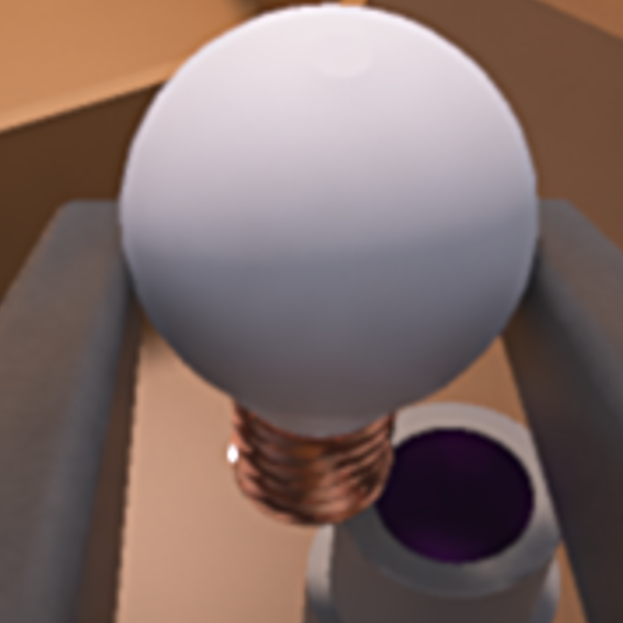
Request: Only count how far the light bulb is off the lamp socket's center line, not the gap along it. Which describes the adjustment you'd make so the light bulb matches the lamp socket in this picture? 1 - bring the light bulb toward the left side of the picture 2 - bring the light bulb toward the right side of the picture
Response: 2
